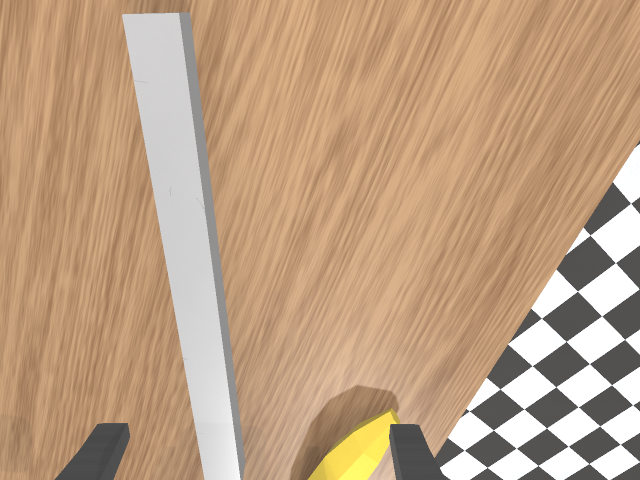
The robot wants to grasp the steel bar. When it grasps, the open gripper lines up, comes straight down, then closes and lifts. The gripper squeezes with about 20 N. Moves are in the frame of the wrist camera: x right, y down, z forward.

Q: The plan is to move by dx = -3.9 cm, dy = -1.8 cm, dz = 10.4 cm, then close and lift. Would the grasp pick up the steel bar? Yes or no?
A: Yes

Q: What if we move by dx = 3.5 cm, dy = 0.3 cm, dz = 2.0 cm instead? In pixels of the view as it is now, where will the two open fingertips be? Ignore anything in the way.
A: (293, 411) and (511, 411)

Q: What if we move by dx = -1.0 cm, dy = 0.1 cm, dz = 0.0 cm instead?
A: (85, 433) and (346, 434)

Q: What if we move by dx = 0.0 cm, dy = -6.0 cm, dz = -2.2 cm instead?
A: (80, 135) and (407, 141)

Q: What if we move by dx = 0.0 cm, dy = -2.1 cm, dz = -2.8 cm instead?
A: (64, 365) and (412, 367)

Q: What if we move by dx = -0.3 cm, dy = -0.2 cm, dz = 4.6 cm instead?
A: (174, 365) and (358, 366)

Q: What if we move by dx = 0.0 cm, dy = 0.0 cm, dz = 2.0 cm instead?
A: (159, 399) and (378, 400)
